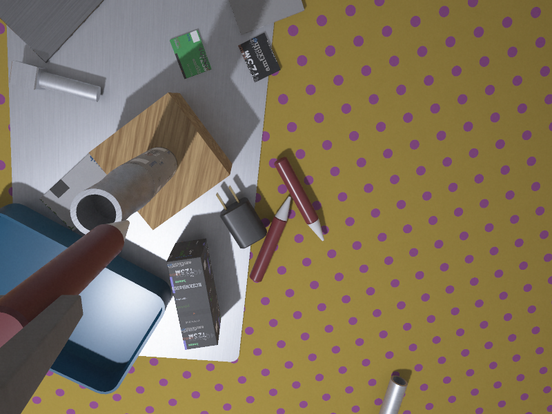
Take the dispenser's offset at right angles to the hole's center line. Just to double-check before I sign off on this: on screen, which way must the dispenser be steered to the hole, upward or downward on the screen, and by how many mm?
Upward, 1.6 mm

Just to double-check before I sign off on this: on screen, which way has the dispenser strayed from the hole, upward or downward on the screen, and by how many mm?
Downward, 1.6 mm

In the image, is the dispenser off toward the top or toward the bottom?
Bottom

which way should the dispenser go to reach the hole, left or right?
left

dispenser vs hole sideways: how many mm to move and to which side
15.5 mm, left

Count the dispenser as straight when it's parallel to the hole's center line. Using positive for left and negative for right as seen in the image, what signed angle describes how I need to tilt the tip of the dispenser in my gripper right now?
3°

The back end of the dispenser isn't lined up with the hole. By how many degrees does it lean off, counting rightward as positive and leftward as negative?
-3°
